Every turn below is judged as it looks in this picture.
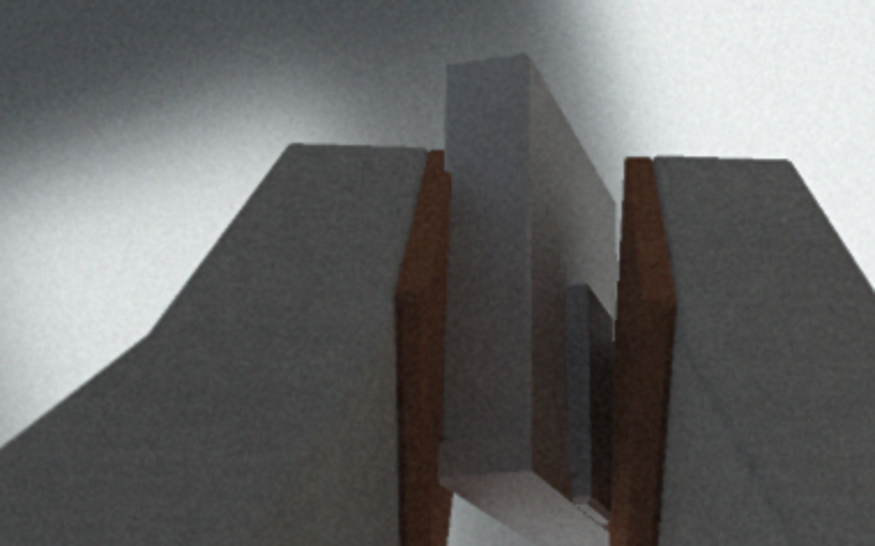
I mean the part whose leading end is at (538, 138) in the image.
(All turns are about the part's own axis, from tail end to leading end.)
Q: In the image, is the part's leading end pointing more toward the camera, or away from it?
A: Away

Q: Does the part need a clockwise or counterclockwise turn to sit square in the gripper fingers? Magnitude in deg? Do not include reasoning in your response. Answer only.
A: Clockwise, 16.4°
